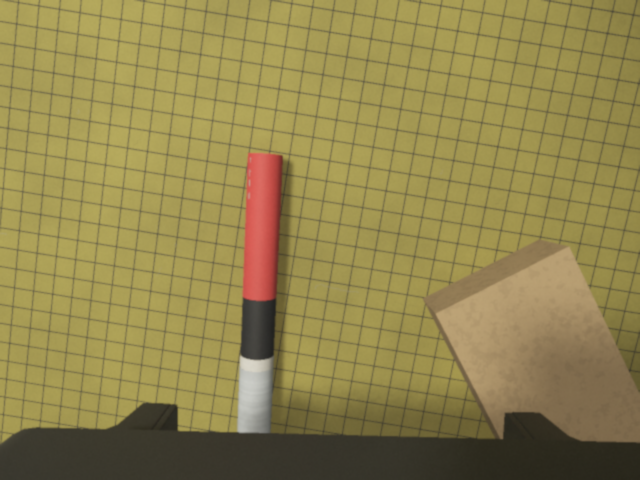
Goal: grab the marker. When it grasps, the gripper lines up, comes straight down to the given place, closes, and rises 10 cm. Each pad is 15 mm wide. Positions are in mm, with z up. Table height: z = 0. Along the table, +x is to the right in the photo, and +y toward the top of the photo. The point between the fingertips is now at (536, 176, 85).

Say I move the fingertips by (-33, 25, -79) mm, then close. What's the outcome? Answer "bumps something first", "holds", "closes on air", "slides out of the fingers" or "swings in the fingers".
holds

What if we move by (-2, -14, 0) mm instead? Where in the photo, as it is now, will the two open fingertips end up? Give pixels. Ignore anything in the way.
(172, 468) and (492, 476)

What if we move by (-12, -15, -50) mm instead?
(191, 397) and (426, 403)

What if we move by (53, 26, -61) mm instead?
(343, 297) and (573, 302)

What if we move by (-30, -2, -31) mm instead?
(126, 387) and (388, 393)

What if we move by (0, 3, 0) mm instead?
(178, 416) and (502, 424)

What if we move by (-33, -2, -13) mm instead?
(94, 409) and (388, 416)
